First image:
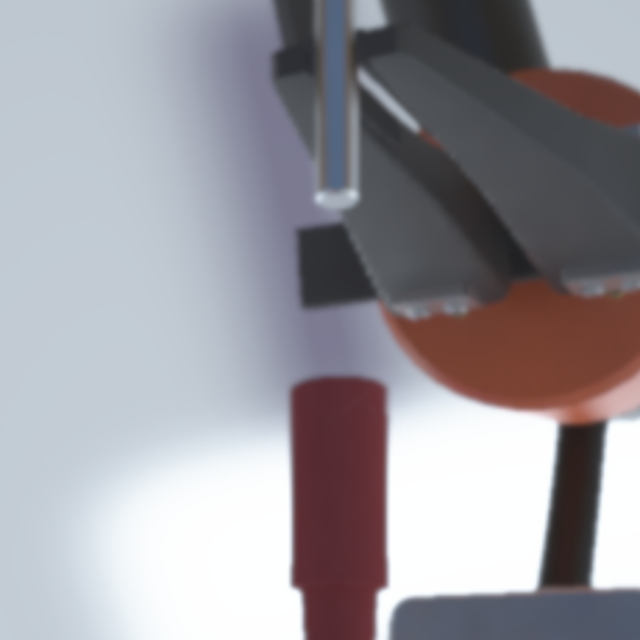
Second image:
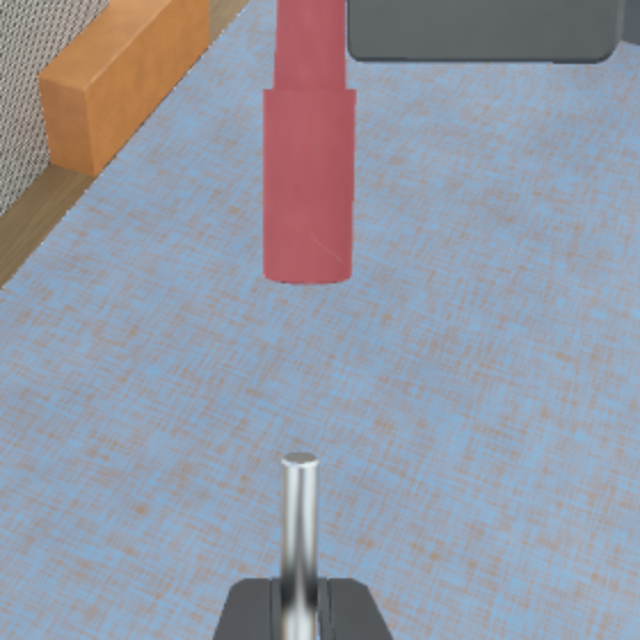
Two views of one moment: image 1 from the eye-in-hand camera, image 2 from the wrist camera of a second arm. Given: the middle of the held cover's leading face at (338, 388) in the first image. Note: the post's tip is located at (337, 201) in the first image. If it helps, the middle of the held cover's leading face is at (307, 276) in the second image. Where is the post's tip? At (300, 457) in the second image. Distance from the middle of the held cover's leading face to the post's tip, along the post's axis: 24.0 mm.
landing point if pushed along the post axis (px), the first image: (338, 195)
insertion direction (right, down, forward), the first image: [0.01, -0.98, 0.18]
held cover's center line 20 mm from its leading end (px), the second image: (309, 118)
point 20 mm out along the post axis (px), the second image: (302, 310)
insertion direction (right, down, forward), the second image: [0.00, 0.97, 0.23]
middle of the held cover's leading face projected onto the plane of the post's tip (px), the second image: (304, 453)
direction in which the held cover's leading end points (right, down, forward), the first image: [0.01, -0.98, 0.18]
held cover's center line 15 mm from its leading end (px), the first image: (339, 515)
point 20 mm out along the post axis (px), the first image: (338, 359)

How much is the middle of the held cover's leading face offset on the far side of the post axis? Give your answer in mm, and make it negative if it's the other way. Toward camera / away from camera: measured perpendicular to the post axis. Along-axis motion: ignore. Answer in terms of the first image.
-1.8

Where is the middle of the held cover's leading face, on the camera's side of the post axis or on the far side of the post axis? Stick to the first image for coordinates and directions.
camera's side
